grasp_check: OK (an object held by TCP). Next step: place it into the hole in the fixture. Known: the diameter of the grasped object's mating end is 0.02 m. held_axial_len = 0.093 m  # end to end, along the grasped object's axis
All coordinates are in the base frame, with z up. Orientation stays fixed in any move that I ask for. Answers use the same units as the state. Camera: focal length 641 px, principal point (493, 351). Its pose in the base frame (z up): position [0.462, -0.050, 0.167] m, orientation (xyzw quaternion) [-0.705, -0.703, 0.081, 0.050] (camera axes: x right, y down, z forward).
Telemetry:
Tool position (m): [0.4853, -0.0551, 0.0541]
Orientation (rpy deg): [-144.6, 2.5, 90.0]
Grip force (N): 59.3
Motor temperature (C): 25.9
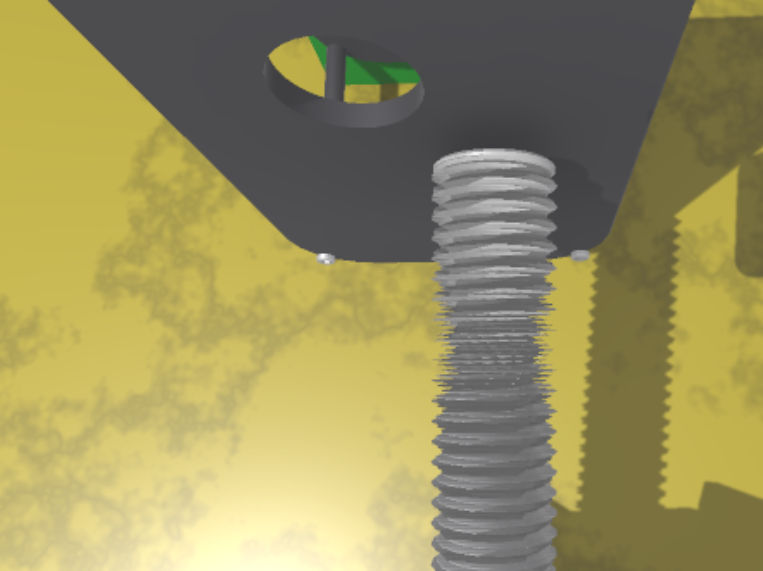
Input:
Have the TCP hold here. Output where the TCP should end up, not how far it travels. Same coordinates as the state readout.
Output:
[0.4853, -0.0551, 0.0541]

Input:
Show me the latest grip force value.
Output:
59.3 N
